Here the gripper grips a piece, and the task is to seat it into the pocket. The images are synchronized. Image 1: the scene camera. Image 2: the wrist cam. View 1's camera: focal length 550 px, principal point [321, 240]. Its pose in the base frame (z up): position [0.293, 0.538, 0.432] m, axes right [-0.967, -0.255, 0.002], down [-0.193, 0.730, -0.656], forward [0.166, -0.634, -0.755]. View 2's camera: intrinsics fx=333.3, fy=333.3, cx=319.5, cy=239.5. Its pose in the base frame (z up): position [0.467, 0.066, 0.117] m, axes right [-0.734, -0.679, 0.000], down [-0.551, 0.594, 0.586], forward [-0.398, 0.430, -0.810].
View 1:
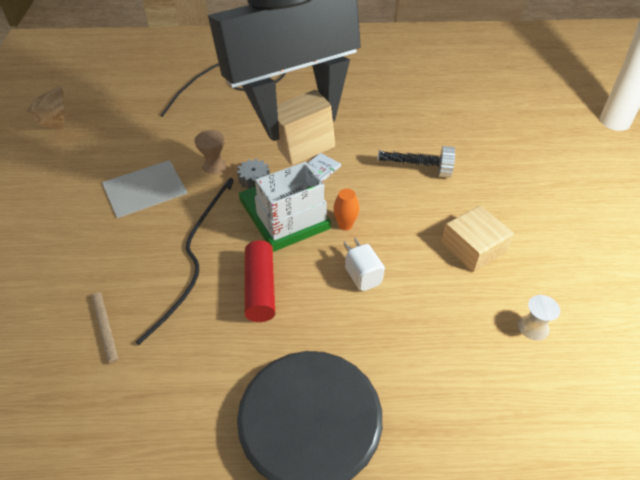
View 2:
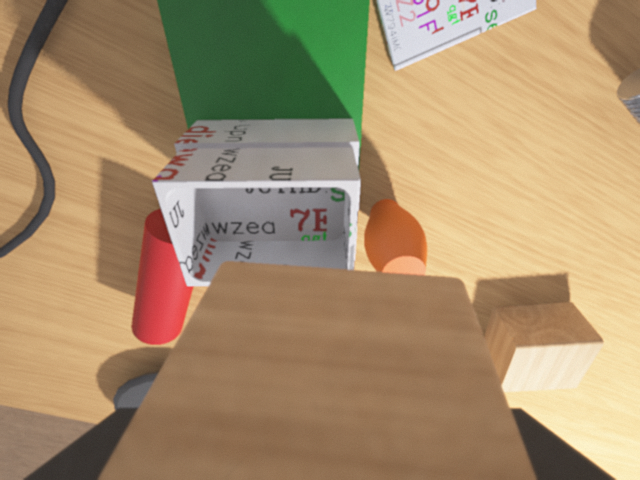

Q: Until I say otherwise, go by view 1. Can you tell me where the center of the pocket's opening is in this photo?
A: [289, 181]
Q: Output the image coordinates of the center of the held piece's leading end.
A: [306, 146]
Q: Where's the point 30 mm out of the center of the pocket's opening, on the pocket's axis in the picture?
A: [288, 160]
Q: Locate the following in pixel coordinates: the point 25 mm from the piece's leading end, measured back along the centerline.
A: [303, 127]
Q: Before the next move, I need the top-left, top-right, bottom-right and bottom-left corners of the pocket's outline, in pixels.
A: [257, 179], [304, 163], [321, 183], [273, 202]
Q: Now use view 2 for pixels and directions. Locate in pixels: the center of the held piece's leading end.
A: [336, 323]
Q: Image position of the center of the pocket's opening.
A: [263, 239]
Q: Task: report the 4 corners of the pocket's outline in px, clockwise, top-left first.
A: [161, 188], [352, 186], [347, 281], [191, 282]
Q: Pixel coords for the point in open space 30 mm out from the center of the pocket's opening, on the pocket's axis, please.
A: [247, 307]
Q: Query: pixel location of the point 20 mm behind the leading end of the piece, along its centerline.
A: [328, 405]
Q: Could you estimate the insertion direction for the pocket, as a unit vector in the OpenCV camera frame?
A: [0.00, -0.59, 0.81]
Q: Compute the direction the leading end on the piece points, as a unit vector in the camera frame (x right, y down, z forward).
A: [0.11, -0.56, 0.82]
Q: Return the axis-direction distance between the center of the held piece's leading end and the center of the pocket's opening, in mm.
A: 37.4
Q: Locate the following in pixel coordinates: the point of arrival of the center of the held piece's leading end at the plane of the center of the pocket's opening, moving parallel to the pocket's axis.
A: [331, 233]
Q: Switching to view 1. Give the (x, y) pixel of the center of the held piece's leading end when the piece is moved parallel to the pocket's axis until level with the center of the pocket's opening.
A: [307, 173]
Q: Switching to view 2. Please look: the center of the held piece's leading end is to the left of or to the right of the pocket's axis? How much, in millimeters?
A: 22.1 mm right
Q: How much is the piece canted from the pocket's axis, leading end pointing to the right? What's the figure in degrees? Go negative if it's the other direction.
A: 6
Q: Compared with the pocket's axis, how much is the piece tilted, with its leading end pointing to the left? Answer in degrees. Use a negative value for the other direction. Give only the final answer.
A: -6
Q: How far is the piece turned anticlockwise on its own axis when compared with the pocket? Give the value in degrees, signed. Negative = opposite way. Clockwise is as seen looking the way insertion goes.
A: -1
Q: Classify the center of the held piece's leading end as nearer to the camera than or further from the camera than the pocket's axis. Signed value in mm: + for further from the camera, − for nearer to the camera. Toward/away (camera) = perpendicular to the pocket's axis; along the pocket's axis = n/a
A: -5.1
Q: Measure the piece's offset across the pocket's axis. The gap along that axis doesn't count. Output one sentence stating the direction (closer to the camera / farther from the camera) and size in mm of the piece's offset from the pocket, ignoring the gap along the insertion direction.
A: The piece is 5.1 mm closer to the camera.
